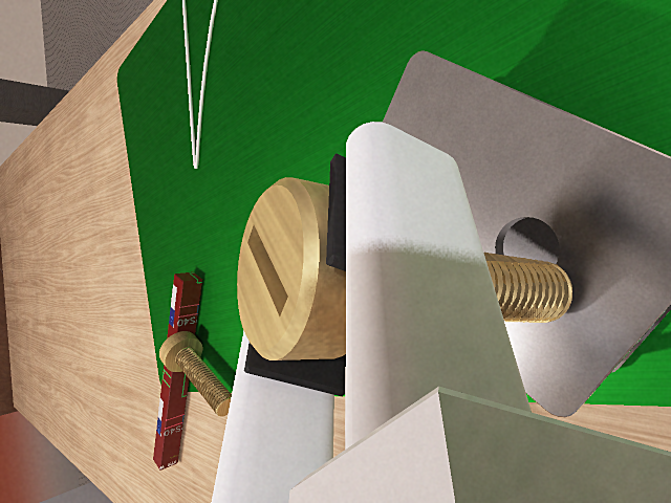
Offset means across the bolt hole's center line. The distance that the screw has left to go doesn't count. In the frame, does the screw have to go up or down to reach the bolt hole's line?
It has to go up in the frame.
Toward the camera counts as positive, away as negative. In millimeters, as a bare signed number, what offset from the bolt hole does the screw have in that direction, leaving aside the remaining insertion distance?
3.0
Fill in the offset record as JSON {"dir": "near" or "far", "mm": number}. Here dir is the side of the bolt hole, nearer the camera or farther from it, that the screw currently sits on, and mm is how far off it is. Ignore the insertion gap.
{"dir": "near", "mm": 3.0}
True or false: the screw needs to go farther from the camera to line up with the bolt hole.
True
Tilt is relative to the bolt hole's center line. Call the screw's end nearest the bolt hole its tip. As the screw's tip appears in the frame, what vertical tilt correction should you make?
Tip tilted up
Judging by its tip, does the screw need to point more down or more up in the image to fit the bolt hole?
up
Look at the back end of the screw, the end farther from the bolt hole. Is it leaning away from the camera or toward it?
Away
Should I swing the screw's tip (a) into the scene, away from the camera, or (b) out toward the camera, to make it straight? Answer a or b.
a
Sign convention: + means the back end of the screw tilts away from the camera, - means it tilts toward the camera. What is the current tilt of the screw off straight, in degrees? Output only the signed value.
+10.9
